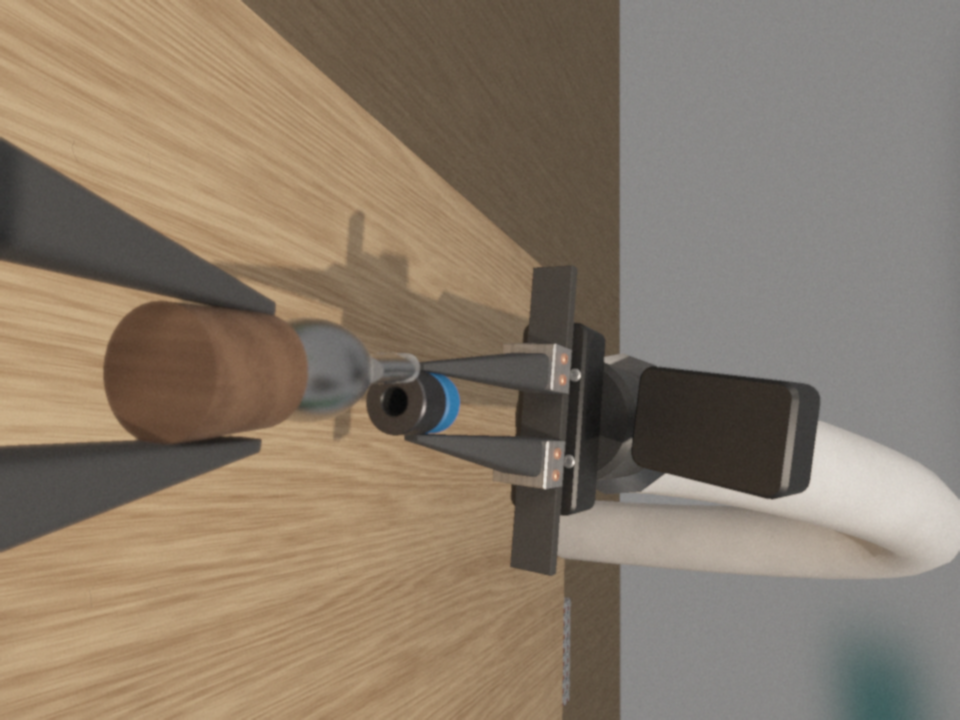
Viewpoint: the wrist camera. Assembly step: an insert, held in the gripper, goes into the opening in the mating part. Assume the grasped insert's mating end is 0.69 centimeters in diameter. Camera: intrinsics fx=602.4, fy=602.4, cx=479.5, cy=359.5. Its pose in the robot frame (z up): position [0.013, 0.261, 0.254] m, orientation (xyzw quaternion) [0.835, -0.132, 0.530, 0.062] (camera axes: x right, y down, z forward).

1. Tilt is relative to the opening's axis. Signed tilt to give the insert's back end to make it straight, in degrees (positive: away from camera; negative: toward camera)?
+3.7°
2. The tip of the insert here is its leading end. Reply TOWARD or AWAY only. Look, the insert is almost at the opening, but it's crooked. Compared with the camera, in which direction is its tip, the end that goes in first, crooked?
AWAY
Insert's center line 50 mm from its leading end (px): (279, 370)
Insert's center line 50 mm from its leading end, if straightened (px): (265, 345)
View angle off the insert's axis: 24.6°
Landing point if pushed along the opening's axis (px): (421, 369)
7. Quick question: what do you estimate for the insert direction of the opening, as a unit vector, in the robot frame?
[0.93, -0.36, -0.08]
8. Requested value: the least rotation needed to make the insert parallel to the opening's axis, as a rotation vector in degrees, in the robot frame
[-2, -3, -5]
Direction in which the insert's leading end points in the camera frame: [0.31, 0.00, 0.95]
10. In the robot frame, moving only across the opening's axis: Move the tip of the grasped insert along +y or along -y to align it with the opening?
-y
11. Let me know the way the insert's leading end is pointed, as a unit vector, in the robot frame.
[0.95, -0.28, -0.13]
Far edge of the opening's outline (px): (381, 400)
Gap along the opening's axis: 6.7 mm
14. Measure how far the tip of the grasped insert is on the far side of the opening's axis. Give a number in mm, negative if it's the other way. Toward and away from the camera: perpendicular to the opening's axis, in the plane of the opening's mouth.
-6.8
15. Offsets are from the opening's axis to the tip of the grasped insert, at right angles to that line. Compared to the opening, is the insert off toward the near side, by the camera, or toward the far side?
Toward the near side, 6.8 mm.
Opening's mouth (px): (394, 401)
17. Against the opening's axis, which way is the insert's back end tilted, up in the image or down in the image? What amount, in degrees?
Down, 4.4°
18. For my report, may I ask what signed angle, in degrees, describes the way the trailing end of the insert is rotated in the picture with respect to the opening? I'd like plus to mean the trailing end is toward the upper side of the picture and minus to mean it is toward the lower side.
-4.4°
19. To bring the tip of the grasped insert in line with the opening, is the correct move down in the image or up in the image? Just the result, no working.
Down
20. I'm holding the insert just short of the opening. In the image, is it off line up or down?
up
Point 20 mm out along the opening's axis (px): (350, 399)
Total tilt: 5.7°
